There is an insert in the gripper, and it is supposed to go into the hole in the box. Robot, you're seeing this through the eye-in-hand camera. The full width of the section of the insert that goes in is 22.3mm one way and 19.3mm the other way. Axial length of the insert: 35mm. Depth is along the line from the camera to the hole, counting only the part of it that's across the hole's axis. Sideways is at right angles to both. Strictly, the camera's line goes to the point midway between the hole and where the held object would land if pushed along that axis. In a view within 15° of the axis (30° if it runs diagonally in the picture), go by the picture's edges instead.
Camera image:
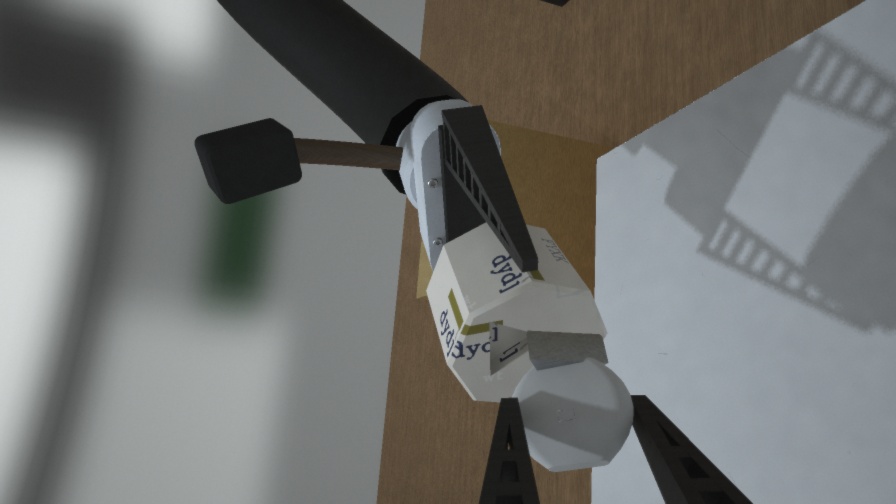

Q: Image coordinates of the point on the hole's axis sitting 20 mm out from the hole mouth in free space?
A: (531, 391)
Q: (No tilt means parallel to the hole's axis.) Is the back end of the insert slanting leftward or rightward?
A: It slants leftward.
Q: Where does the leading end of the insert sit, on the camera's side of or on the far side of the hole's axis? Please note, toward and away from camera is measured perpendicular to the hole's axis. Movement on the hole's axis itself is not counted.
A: camera's side
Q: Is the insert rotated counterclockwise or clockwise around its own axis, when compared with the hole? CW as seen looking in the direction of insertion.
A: counterclockwise
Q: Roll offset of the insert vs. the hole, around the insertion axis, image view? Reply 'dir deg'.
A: ccw 21.9
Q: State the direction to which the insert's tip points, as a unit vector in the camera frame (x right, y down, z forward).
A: [-0.01, -0.77, 0.63]
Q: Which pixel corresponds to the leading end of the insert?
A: (557, 342)
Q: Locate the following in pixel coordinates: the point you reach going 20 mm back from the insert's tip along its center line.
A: (568, 408)
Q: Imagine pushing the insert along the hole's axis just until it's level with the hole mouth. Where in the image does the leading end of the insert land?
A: (538, 309)
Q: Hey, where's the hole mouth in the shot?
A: (510, 345)
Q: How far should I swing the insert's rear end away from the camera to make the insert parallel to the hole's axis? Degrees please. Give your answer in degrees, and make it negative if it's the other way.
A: -12.9
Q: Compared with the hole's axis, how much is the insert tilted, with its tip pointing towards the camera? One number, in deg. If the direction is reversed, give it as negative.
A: +12.9
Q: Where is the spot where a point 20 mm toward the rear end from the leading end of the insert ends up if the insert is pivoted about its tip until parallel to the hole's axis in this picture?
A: (586, 394)
